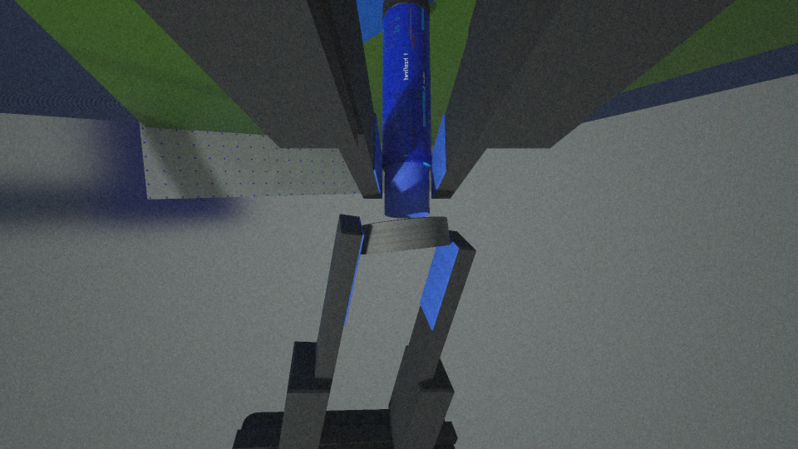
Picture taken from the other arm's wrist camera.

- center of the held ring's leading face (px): [402, 222]
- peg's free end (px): [406, 214]
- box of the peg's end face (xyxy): [384, 210, 429, 218]
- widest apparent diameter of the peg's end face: 45 px
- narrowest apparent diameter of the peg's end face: 8 px
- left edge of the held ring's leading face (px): [357, 227]
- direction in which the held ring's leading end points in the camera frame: [-0.11, -0.99, 0.07]
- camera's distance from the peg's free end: 14.6 cm
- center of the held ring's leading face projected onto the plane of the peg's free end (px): [402, 211]
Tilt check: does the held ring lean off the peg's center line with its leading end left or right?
left
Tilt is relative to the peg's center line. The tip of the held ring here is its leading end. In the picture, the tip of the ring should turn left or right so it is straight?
right
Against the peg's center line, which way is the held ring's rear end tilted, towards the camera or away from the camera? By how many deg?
4.7° away
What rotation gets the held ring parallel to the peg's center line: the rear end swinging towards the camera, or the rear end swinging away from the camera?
towards
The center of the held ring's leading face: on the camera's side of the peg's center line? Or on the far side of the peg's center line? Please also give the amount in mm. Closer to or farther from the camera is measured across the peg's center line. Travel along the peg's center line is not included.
Unclear from this view: somewhere between 16 mm to the camera's side and 4 mm to the camera's side. A closer look or another angle would help.
